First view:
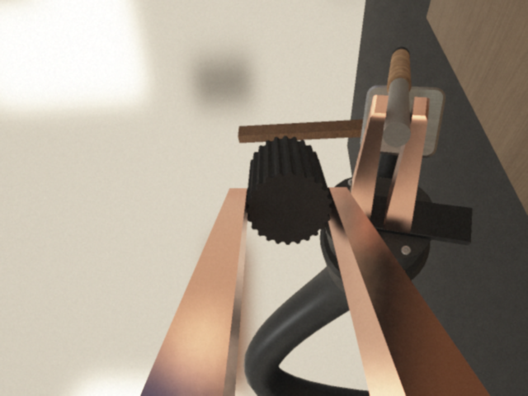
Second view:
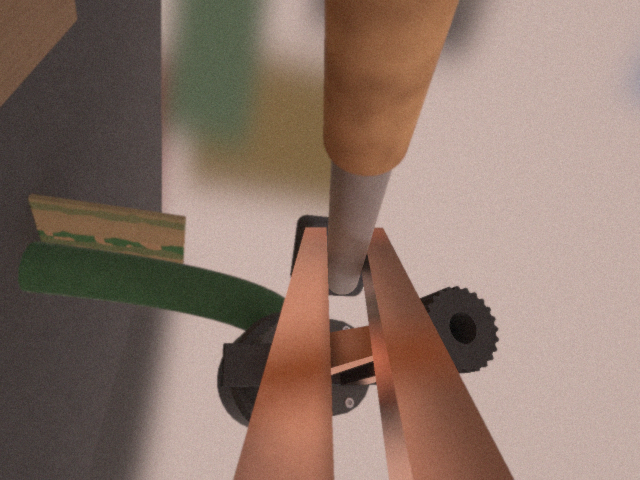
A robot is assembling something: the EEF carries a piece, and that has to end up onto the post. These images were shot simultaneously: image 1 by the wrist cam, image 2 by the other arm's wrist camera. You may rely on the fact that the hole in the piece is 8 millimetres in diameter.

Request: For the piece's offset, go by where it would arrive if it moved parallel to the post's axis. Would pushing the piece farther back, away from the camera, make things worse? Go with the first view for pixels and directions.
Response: Yes
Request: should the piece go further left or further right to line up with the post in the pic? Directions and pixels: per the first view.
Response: further right
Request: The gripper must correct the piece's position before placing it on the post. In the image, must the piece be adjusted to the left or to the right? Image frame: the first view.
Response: To the right
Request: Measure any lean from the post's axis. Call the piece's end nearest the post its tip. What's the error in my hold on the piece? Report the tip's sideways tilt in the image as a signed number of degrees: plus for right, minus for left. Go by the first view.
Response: -17.7°
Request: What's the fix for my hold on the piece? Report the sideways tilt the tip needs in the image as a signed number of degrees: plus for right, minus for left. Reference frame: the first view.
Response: 17.7°
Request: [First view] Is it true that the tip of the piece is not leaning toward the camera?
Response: Yes
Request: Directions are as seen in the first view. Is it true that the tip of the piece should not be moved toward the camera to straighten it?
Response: No
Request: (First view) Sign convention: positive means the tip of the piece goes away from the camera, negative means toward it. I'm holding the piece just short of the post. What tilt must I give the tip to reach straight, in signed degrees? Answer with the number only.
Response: -5.5
